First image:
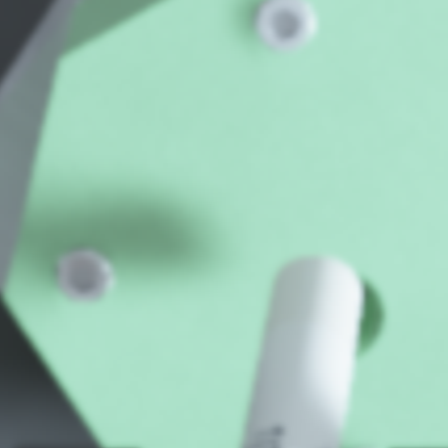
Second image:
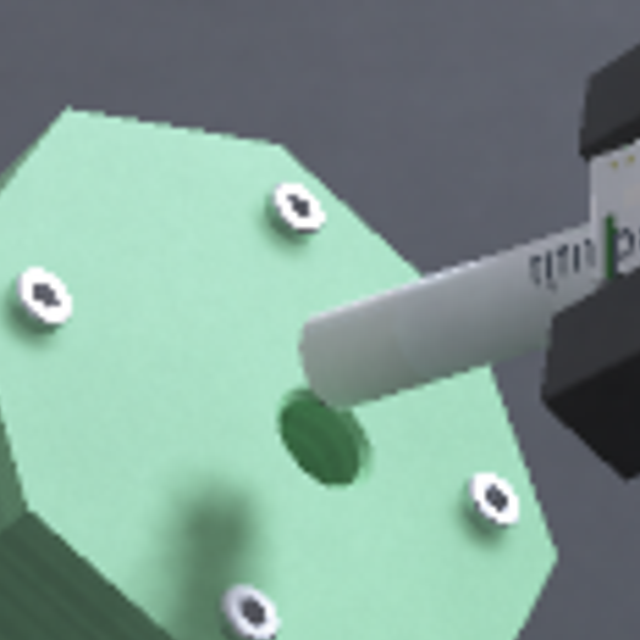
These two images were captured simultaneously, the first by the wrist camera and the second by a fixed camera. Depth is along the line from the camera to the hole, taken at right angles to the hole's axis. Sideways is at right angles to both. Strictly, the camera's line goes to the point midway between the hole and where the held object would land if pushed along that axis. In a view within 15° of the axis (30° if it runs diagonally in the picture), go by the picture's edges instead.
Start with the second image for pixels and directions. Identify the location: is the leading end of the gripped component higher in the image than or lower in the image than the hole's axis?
Higher
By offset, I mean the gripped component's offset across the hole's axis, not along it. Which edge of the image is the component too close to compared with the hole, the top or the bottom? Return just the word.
top
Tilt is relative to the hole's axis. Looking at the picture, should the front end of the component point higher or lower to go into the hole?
lower
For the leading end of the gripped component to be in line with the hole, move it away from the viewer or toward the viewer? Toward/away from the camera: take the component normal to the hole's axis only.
Away
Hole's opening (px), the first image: (333, 316)
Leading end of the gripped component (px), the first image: (315, 291)
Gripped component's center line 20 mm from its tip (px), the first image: (291, 436)
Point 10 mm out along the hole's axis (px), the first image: (341, 355)
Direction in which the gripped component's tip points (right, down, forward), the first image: [0.09, -0.65, 0.76]
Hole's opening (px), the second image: (325, 438)
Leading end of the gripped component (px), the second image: (331, 362)
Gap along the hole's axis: 9.4 mm
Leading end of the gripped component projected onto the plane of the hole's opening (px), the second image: (263, 423)
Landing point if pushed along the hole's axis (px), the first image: (308, 257)
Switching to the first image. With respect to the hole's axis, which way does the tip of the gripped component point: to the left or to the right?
Right
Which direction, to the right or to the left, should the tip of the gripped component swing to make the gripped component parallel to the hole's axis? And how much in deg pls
Left, 12.6°
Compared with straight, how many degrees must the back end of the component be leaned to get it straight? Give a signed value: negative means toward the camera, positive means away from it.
-14.5°
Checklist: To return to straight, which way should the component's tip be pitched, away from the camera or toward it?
The tip should be pitched 14.5° away from the camera.
